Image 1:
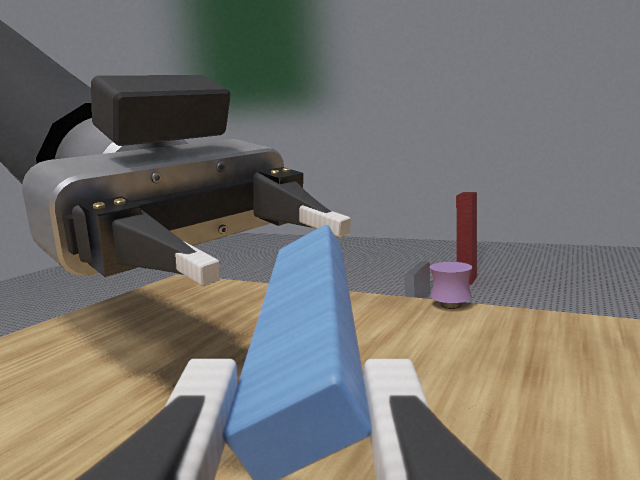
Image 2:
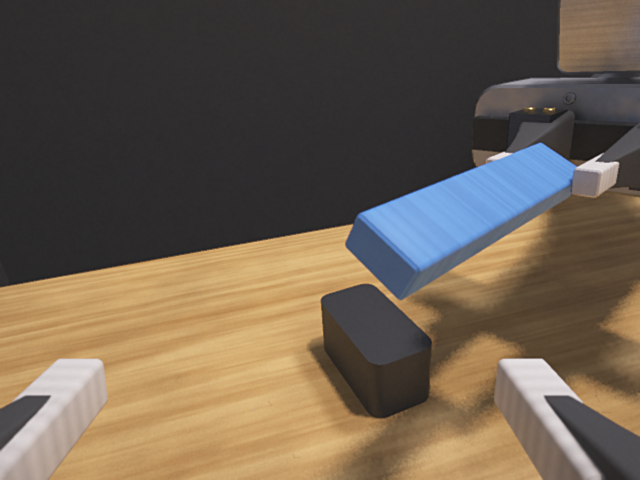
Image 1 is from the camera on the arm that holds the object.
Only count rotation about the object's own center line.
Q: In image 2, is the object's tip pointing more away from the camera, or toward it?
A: toward

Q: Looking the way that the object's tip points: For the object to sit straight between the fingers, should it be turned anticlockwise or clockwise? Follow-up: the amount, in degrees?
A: clockwise, 29°

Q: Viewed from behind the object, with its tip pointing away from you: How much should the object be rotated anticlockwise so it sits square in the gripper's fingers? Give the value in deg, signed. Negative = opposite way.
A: -29

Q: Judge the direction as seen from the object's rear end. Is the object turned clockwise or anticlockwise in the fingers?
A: anticlockwise

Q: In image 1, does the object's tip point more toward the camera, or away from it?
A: away
